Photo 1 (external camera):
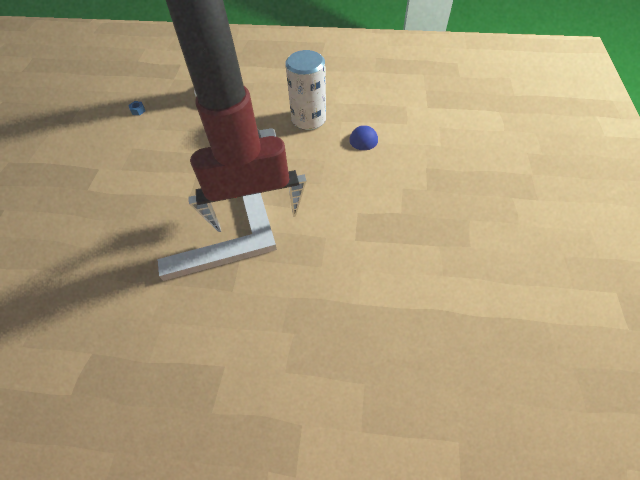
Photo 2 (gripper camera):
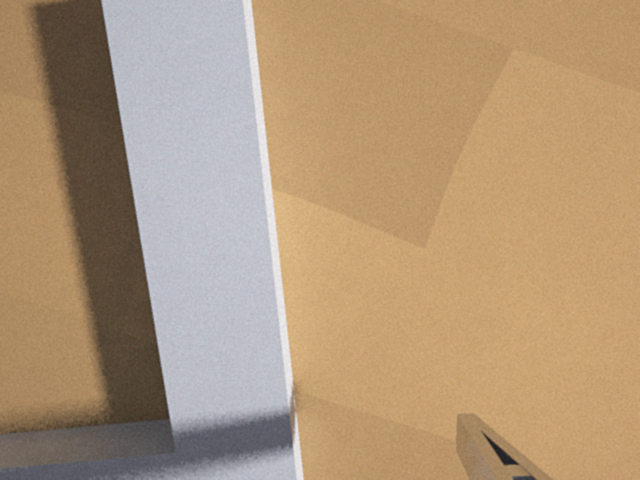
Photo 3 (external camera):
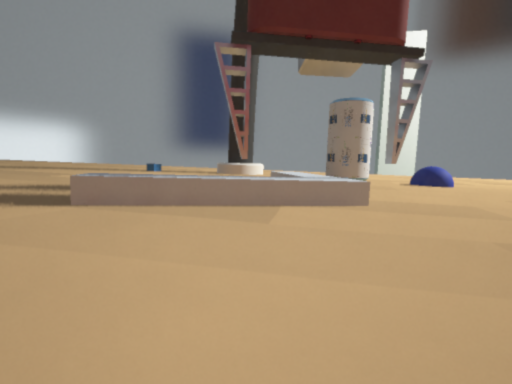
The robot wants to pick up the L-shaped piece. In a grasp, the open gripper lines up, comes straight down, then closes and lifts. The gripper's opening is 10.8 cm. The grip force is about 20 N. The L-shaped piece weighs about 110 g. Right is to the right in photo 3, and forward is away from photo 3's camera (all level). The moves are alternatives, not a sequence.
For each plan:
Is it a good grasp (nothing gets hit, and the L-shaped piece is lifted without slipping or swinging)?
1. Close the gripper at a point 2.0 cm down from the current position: Yes.
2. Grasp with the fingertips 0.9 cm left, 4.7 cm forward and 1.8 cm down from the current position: Yes.
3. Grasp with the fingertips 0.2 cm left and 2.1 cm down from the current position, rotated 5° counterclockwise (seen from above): Yes.
